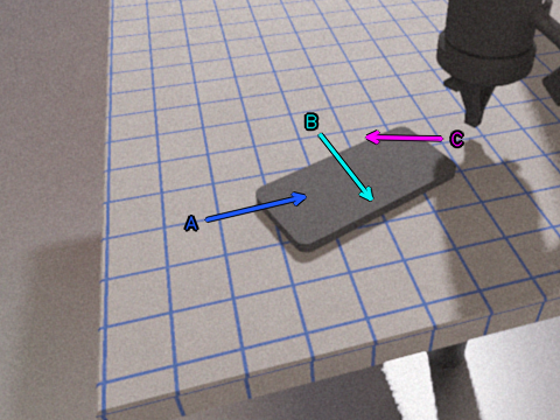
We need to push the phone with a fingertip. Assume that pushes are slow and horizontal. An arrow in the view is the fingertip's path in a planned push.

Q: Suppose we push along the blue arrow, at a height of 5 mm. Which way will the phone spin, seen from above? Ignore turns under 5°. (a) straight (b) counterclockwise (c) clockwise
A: a
